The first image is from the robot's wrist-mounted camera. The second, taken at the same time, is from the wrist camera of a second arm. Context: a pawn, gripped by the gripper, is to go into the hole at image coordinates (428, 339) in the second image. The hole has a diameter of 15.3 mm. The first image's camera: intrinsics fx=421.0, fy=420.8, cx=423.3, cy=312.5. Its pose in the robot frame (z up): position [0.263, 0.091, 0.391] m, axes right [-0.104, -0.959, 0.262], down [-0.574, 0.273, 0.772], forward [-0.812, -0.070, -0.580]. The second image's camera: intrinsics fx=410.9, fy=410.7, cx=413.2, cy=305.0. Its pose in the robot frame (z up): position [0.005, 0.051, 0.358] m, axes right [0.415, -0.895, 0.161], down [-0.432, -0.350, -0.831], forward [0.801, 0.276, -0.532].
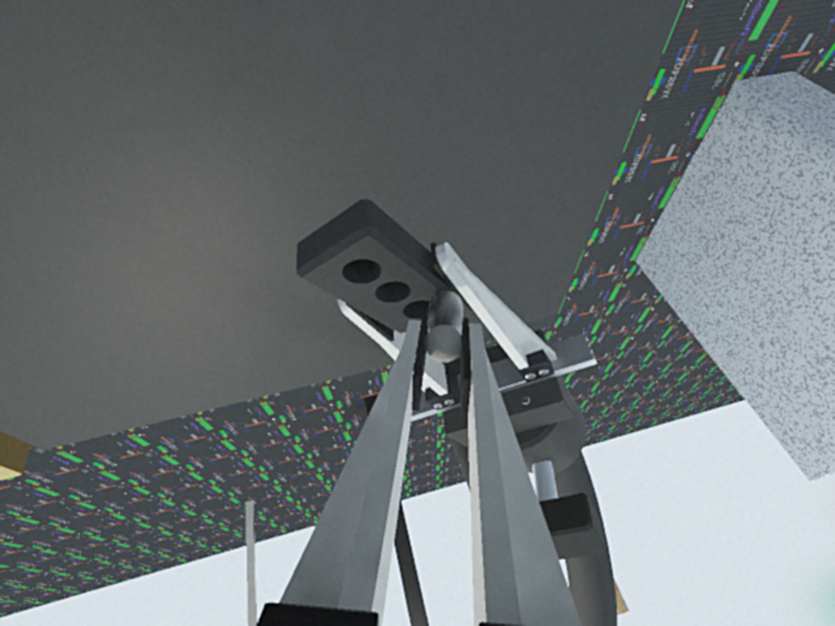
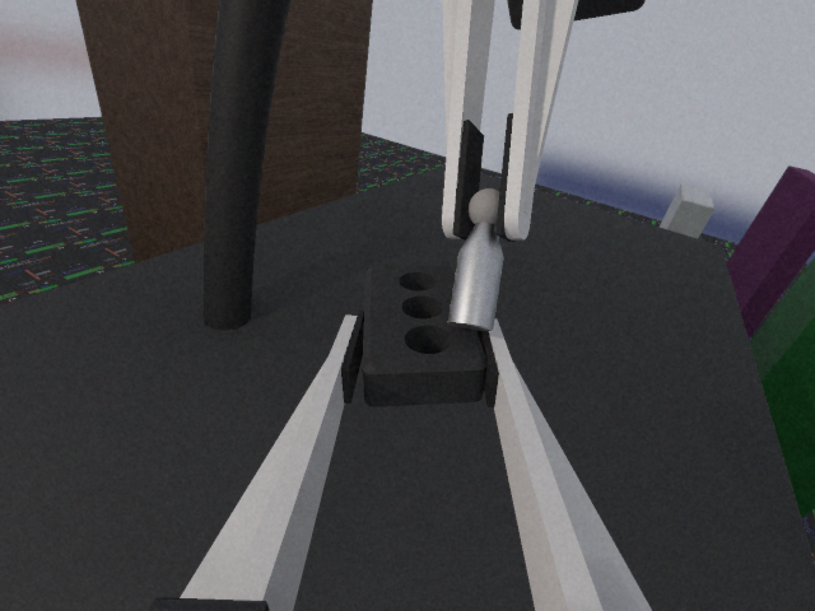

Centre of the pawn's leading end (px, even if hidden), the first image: (445, 306)
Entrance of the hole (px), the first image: (419, 309)
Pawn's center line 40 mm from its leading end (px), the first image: (443, 343)
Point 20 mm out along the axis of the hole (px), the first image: (425, 348)
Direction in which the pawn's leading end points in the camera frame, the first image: [0.07, -0.34, 0.94]
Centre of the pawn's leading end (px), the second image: (469, 327)
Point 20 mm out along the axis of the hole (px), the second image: (430, 285)
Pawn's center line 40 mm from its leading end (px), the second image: (488, 207)
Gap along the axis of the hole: 4.4 mm
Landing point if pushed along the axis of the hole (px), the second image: (468, 338)
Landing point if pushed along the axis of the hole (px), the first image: (444, 298)
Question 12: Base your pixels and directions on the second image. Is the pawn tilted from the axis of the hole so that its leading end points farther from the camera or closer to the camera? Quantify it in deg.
Closer, 39°
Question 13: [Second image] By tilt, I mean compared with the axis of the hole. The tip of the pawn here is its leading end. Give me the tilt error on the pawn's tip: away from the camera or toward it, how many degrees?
Toward the camera, 39°
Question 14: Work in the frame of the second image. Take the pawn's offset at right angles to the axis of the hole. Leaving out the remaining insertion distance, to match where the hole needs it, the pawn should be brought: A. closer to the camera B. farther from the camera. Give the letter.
A
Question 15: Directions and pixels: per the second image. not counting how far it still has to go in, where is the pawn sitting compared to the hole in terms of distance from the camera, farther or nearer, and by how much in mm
farther, 2.1 mm
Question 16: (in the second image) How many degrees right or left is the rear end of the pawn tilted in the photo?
4° right.
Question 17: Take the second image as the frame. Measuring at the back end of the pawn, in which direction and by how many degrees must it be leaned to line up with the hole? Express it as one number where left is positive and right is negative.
+4°
